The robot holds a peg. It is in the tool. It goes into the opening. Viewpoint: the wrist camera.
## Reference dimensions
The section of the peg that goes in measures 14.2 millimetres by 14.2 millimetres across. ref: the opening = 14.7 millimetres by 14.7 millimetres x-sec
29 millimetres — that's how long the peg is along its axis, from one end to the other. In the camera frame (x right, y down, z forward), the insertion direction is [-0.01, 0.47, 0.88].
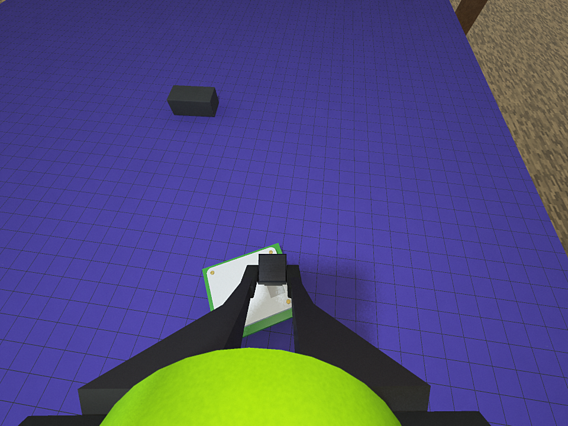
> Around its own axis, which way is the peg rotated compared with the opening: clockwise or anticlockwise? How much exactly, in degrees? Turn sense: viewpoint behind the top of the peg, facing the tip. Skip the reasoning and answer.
Clockwise, 20°

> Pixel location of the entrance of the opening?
x=275, y=287

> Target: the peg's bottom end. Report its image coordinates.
x=273, y=276

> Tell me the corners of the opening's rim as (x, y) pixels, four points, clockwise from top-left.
x=266, y=283, x=280, y=278, x=285, y=292, x=270, y=298

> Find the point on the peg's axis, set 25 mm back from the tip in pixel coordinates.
x=272, y=268

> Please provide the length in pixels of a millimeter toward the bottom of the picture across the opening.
1.1

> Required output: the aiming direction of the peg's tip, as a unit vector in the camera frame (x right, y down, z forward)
[-0.01, 0.47, 0.88]

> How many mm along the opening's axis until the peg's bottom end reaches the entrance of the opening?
Can't tell exactly from nearly end-on: roughly 23 to 47 mm. A side view would settle it.

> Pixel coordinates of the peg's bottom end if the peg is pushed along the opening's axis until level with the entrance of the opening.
x=274, y=286

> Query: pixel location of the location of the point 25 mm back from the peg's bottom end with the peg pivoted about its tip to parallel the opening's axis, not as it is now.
x=272, y=268
